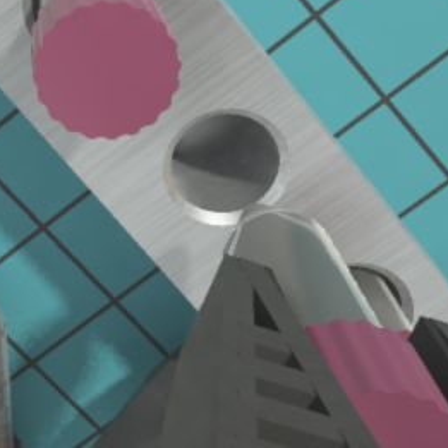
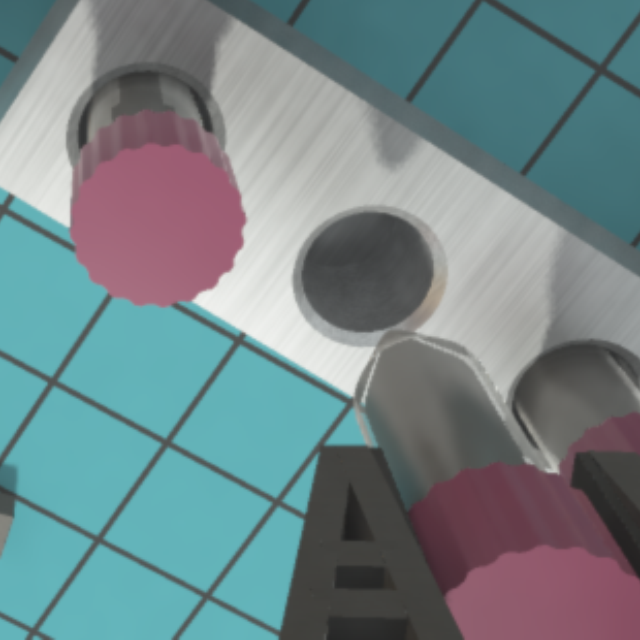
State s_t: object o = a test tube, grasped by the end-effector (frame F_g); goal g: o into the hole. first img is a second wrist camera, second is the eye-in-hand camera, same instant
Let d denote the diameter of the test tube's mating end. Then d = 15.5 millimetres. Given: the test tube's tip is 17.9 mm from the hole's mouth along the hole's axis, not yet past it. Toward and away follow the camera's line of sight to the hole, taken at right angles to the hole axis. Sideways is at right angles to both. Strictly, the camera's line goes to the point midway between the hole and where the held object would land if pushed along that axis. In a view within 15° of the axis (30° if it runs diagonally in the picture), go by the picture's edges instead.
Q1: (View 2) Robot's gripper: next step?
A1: It's lined up and straight, so push it straight in.
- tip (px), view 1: [255, 214]
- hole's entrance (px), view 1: [226, 167]
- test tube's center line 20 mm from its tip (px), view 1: [288, 285]
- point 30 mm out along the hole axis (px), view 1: [268, 259]
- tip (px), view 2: [395, 343]
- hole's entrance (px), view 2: [369, 277]
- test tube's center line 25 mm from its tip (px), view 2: [447, 450]
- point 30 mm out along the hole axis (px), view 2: [423, 383]
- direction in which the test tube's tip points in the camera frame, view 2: [0.01, -0.31, 0.95]
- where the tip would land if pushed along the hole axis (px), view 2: [365, 283]
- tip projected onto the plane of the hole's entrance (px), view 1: [231, 164]
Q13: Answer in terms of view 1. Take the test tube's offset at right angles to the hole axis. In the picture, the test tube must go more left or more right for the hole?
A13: More left
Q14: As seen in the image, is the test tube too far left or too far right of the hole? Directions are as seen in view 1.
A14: Too far right
